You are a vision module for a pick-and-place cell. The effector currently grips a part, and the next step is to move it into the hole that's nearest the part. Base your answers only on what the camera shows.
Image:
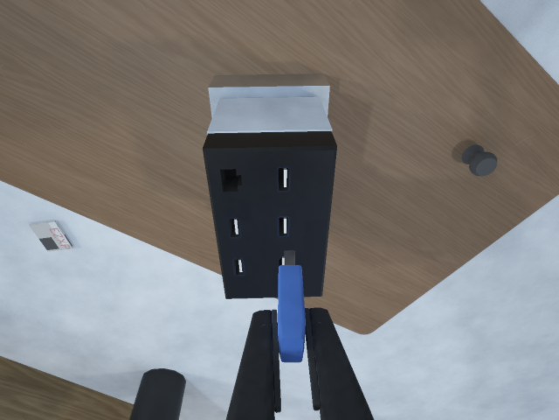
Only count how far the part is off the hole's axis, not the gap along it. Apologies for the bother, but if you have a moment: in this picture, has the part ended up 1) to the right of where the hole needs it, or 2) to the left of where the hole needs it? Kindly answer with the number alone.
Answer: 1
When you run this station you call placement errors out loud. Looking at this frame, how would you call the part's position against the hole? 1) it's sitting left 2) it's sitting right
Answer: 2
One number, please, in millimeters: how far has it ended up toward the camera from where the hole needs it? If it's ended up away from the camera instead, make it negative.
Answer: +3 mm
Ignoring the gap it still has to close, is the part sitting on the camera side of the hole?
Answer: Yes
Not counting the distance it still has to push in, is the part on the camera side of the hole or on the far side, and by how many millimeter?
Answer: On the camera side, 3 mm.
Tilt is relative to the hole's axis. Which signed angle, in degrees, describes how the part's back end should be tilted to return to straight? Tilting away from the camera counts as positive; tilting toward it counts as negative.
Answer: +2.6°
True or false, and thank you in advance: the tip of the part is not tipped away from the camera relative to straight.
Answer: False
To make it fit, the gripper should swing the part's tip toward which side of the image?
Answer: Left
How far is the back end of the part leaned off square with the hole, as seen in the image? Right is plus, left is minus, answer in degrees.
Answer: -1.8°
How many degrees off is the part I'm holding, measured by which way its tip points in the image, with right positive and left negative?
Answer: 1.8°
